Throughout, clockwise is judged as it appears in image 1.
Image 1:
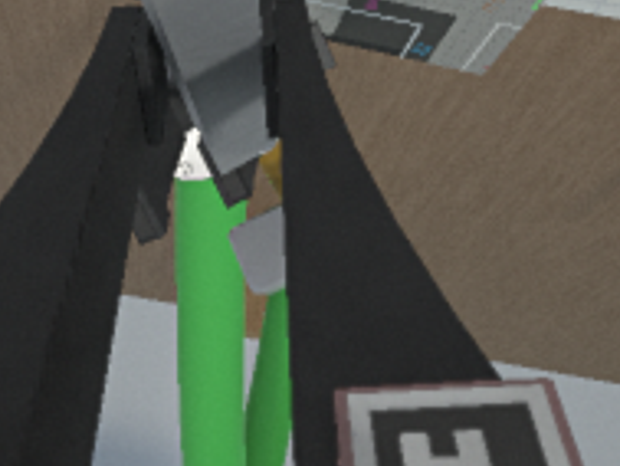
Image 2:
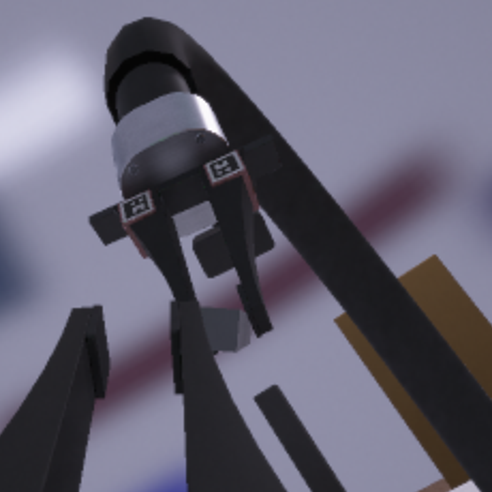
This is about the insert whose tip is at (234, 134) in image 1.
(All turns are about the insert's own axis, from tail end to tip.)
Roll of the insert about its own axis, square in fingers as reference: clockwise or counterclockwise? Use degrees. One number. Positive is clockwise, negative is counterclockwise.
-26
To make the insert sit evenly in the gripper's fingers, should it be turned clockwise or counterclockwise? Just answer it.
clockwise
